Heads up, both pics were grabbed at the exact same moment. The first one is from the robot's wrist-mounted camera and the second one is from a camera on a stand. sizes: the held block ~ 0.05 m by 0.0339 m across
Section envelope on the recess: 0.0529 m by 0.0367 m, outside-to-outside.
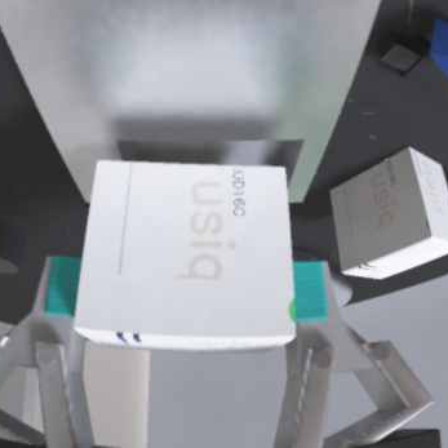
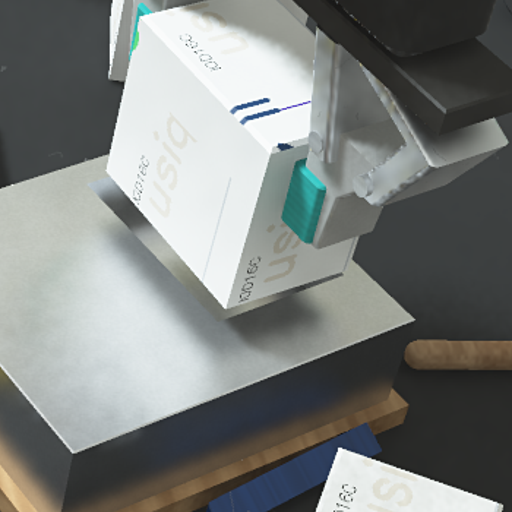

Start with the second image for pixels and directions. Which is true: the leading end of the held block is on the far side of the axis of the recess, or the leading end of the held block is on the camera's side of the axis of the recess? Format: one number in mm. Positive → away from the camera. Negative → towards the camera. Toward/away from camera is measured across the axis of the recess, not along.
-6.3

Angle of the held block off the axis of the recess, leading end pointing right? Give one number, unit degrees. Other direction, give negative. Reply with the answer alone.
-1.2

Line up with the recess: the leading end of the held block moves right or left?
Left

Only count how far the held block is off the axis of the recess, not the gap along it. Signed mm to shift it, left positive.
2.1 mm

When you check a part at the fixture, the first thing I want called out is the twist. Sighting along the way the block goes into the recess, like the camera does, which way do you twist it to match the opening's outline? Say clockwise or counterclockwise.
counterclockwise

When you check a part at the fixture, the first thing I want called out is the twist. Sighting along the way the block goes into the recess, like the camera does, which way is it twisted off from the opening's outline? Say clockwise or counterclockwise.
clockwise
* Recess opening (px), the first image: [210, 172]
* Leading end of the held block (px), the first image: [190, 190]
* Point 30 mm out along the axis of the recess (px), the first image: [211, 265]
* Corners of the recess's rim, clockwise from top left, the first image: [116, 140], [304, 139], [284, 196], [134, 197]
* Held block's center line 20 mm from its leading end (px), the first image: [188, 254]
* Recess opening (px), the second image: [213, 228]
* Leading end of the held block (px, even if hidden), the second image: [223, 222]
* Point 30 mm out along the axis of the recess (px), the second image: [237, 128]
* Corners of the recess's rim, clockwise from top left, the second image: [86, 184], [209, 144], [344, 275], [217, 321]
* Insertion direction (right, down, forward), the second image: [-0.09, 0.73, 0.68]
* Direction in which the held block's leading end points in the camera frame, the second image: [-0.11, 0.72, 0.69]
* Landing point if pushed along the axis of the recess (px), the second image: [217, 247]
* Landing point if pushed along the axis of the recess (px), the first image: [190, 168]
